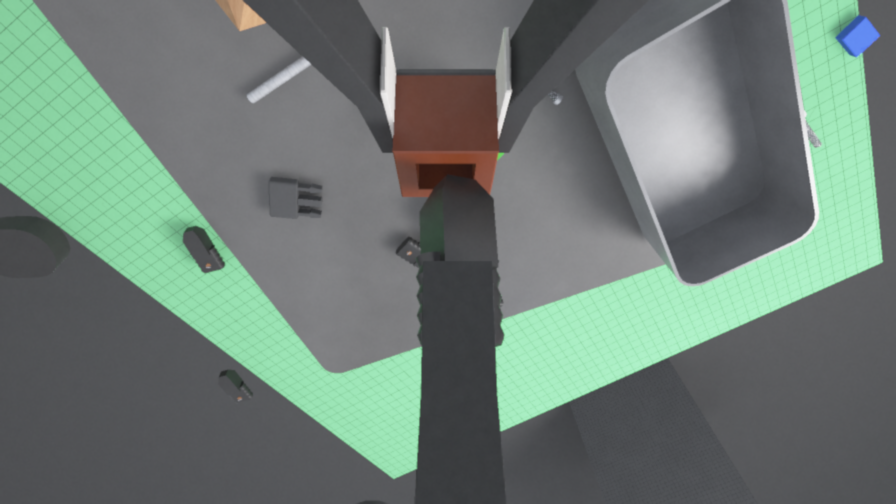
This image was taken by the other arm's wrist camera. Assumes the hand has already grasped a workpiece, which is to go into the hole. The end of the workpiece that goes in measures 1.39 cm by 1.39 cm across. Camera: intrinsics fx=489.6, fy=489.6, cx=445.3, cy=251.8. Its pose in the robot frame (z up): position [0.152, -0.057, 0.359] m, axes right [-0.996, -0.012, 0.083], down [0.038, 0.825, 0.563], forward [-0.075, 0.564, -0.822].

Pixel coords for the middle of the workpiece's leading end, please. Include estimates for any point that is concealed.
(454, 183)
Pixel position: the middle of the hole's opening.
(445, 177)
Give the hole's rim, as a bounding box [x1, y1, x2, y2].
[415, 163, 476, 189]
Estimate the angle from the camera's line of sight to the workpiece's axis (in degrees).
64 degrees
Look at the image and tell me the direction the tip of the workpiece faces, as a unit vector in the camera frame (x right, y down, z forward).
[-0.04, -0.95, 0.31]
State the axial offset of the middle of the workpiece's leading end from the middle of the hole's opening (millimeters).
2.1 mm
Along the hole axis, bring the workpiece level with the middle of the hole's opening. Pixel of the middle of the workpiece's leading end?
(454, 176)
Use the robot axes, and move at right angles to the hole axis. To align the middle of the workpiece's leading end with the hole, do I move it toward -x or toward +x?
+x
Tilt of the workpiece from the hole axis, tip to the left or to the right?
Left
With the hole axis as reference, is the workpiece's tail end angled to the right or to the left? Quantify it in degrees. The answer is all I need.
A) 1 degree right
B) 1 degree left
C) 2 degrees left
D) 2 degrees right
D
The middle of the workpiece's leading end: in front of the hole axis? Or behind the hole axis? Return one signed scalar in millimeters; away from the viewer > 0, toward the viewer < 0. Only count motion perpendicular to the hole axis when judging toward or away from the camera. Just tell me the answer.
-0.4
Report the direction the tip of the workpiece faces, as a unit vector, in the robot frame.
[-0.02, -0.61, -0.80]
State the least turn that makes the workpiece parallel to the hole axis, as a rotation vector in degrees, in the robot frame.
[0, 2, -1]
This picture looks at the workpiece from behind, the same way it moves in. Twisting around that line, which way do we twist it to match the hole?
Counterclockwise.
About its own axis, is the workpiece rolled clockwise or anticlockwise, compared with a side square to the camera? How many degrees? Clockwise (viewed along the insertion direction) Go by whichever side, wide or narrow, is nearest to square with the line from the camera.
Clockwise, 28 degrees
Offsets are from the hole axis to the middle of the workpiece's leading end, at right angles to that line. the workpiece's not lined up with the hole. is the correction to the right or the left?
to the left
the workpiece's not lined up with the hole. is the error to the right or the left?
to the right
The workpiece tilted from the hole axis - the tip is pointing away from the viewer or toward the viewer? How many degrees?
0 degrees
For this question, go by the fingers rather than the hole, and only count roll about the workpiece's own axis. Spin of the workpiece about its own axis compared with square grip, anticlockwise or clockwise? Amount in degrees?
Clockwise, 25 degrees
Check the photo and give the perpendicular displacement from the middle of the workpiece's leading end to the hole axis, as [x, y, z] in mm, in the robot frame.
[2.2, 0.4, -0.5]
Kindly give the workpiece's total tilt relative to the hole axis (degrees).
2 degrees
